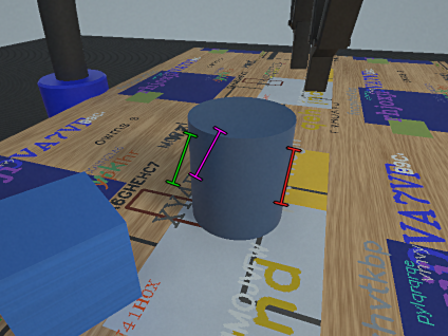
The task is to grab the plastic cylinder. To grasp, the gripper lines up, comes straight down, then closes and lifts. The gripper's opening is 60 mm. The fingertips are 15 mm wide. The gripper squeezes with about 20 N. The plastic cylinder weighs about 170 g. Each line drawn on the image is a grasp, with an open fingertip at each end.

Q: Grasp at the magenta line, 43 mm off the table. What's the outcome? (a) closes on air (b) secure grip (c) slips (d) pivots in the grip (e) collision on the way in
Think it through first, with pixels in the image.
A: Open fingertips: (195, 176) and (220, 130)
Way in: clear.
The fingers overlap it by 25 mm from their tips.
Width at the pads: 55 mm
Once gripped, the pads press on it about 25° from head-on.
Weight: about 170 g
Center of mass: (238, 166), 19 mm horizontally from the middle of where it's gripped
The pads can hold that.
Answer: b
